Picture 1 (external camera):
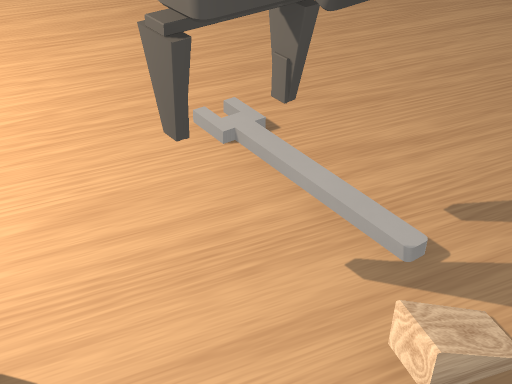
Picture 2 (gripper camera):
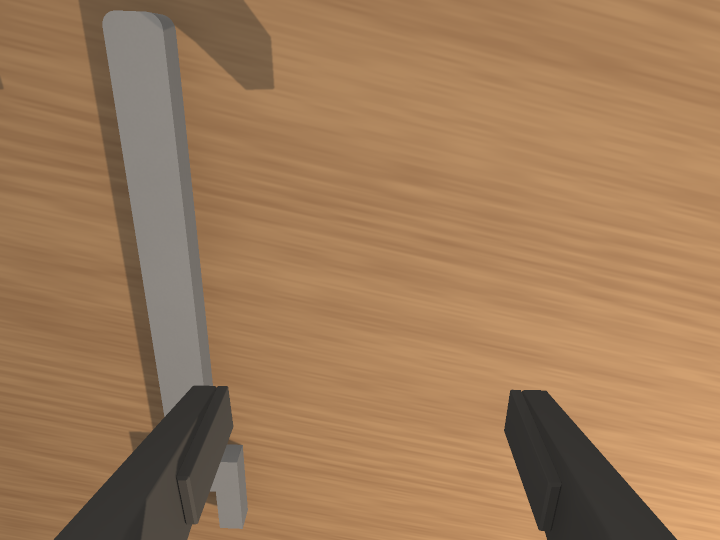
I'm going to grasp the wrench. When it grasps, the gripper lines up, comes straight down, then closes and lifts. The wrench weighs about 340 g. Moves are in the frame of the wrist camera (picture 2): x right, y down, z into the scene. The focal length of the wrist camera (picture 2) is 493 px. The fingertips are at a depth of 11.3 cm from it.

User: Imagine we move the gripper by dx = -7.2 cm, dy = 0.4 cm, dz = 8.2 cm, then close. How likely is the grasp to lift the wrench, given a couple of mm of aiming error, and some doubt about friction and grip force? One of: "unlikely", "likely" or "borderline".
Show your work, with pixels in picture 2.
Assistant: Open fingertips: (104, 360) and (262, 362)
Their height above the table: 0.5 cm
Way in: clear.
The fingers overlap it by 0.5 cm from their tips.
Width at the pads: 1.7 cm
Once gripped, the pads press on it head-on.
Weight: about 340 g
Center of mass: (181, 343), 0.8 cm horizontally from the middle of where it's gripped
The pads can hold that.
Answer: likely

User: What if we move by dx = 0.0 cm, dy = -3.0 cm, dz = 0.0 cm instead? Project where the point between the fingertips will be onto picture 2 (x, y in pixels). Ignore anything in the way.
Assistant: (368, 275)

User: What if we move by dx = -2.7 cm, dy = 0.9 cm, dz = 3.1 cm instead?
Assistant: (273, 408)

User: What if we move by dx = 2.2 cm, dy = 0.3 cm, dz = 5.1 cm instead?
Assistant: (433, 374)

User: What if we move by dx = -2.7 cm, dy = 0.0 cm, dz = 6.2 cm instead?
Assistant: (290, 358)
